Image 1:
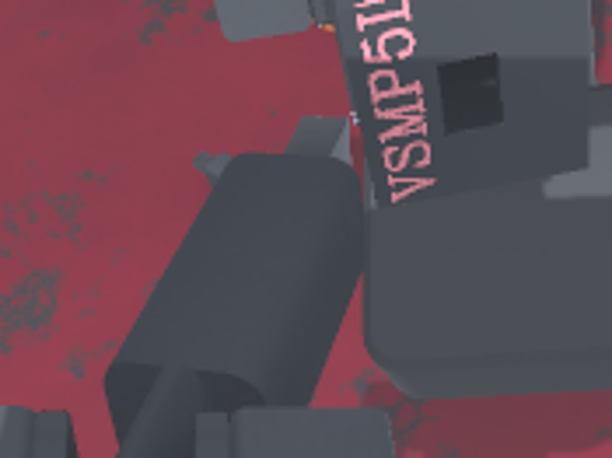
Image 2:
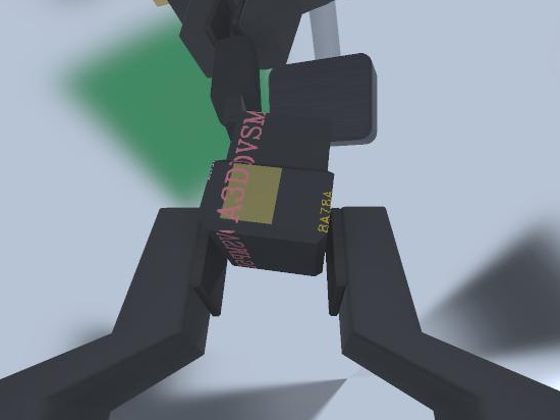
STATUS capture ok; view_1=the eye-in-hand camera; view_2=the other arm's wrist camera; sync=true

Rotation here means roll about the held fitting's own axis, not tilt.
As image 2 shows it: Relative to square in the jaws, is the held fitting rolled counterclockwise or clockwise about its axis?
clockwise
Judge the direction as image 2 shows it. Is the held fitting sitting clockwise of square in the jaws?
yes
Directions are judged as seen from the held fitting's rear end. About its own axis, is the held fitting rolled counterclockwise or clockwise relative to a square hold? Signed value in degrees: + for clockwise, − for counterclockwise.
-7.4
